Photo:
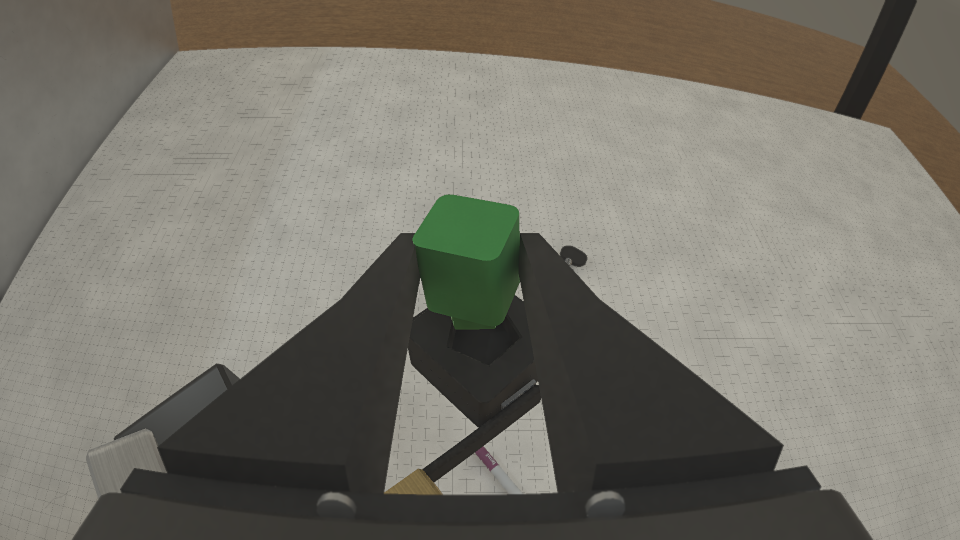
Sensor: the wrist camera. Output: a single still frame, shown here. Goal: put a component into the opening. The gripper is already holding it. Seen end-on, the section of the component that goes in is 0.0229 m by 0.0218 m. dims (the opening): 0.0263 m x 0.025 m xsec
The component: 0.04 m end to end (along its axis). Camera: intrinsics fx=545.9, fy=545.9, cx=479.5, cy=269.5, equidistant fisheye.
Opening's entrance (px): [482, 331]
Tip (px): [476, 308]
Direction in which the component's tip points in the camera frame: [0.07, 0.69, 0.72]
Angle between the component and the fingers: 66 deg
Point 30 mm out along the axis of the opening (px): [484, 282]
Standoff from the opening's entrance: 7 mm
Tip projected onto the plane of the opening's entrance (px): [476, 320]
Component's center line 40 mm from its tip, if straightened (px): [477, 233]
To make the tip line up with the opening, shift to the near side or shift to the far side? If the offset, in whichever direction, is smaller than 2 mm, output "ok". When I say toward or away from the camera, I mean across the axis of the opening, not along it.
Near side
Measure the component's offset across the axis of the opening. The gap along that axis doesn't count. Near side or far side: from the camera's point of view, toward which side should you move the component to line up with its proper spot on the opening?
Near side
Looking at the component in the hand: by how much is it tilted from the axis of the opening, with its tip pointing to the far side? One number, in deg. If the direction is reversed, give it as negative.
-5
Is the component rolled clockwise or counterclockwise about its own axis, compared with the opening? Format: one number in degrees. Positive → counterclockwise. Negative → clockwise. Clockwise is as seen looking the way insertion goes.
25
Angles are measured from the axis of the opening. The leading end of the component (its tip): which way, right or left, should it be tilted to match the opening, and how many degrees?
Left, 5°
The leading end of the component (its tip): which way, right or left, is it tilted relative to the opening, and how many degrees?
Right, 5°
